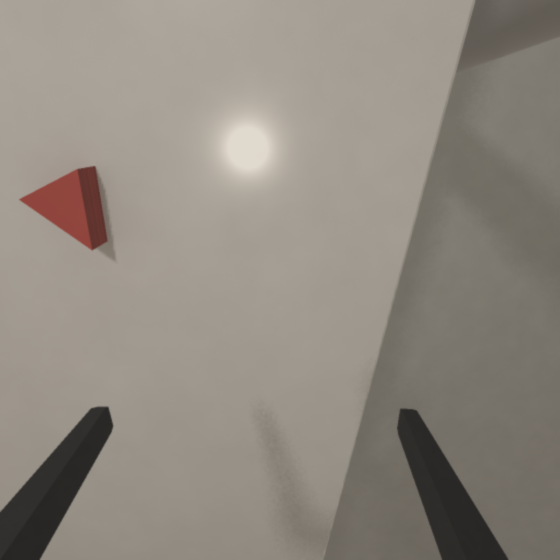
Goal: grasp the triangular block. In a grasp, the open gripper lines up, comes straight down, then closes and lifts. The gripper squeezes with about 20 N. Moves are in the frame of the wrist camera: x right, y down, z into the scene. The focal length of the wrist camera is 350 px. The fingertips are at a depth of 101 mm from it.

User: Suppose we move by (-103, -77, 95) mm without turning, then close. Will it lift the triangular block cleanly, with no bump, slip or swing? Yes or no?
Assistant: Yes
